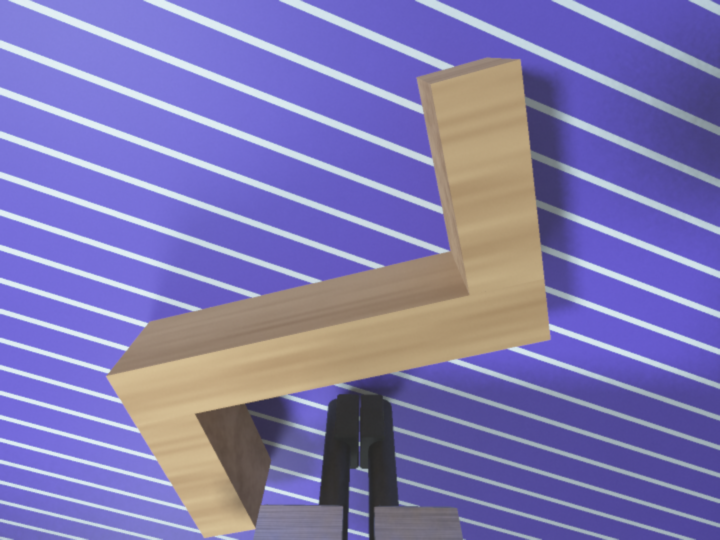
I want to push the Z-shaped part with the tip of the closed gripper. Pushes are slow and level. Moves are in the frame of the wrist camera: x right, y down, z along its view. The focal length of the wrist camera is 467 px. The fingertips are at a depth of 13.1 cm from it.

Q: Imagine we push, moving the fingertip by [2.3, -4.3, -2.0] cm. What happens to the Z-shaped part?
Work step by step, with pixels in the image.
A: The push goes from [359, 409] to [456, 255].
In the image, it goes mostly up.
The center of mass is at [326, 329]. Projected to the push's height, it's at [328, 313].
The push's line passes right of the center of mass.
Pushing up, right of the center of mass, turns it counterclockwise.
Answer: It slides, and turns counterclockwise by about 15° (seen from above).

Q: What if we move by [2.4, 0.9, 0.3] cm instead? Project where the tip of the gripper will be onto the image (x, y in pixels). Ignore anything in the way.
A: [443, 437]

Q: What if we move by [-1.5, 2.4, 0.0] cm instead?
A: [307, 496]

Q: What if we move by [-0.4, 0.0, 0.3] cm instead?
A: [346, 405]
